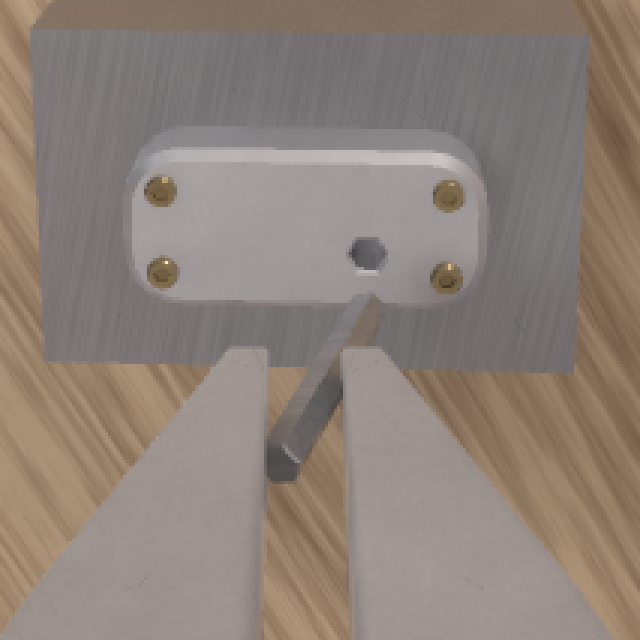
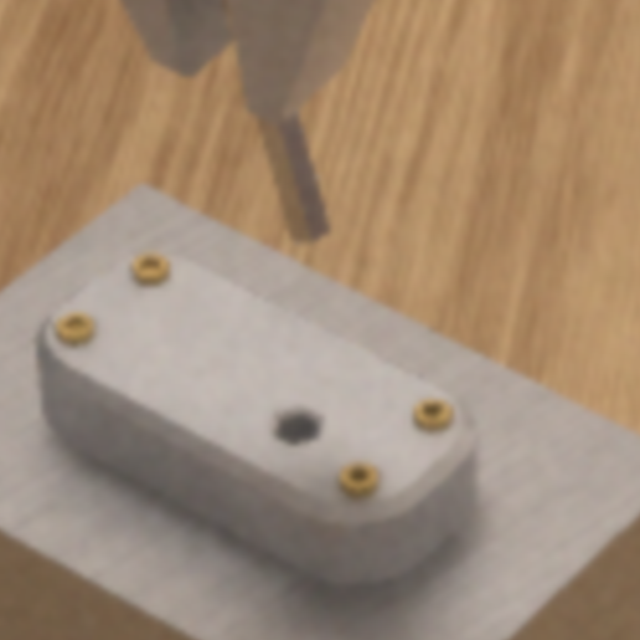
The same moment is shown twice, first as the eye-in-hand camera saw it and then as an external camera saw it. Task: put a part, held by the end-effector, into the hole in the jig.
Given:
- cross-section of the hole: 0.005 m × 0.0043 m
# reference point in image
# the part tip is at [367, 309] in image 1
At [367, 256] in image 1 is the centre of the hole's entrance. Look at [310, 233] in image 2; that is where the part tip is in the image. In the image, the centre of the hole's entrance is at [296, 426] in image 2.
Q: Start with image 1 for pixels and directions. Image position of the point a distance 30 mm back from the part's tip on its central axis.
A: [293, 439]
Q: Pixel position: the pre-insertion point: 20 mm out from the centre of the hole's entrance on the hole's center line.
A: [367, 326]
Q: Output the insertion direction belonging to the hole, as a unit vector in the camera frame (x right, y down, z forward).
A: [0.05, -0.23, 0.97]
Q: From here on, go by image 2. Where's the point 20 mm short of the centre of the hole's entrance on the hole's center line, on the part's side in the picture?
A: [286, 281]
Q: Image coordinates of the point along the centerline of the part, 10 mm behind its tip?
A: [287, 149]
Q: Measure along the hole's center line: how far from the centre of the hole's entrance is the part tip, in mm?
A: 23.6 mm
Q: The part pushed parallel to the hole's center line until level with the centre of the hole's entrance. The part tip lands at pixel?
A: [321, 404]
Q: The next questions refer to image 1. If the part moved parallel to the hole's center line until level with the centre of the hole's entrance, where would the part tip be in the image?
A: [366, 228]
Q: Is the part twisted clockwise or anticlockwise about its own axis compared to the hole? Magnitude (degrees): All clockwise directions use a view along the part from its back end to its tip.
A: Anticlockwise, 16 deg
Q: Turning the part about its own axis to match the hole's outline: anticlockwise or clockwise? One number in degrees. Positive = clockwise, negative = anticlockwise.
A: 16
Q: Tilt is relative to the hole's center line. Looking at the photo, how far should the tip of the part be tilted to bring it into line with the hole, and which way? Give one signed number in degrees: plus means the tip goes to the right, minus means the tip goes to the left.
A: -15°
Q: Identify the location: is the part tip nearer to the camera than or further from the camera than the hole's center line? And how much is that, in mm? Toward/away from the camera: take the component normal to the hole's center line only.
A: Nearer, 4.1 mm
